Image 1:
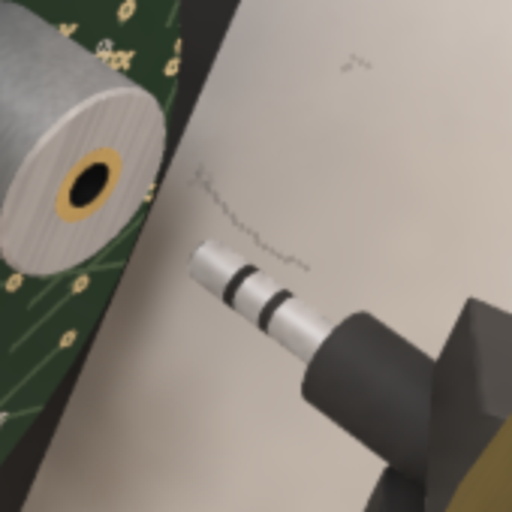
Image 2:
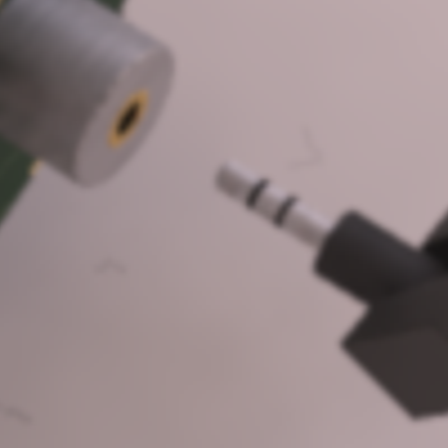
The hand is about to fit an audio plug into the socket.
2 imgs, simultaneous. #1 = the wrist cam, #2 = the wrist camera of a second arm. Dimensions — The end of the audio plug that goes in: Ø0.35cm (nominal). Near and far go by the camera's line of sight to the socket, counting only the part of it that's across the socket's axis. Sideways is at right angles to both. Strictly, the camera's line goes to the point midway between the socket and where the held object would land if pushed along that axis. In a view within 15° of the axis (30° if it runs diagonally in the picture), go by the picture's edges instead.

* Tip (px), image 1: [199, 255]
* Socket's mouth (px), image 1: [88, 184]
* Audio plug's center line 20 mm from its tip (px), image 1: [401, 403]
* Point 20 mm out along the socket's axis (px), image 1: [274, 322]
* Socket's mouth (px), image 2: [127, 118]
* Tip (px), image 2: [222, 172]
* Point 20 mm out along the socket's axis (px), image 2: [285, 216]
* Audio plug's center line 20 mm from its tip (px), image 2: [383, 272]
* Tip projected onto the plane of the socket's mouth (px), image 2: [131, 116]
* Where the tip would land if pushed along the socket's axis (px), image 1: [94, 177]
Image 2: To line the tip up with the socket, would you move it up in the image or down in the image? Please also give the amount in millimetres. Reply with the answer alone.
Down, 0.4 mm
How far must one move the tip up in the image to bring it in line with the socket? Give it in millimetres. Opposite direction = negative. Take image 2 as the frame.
-0.4
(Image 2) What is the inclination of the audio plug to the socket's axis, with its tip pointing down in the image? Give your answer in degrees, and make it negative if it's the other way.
0.0
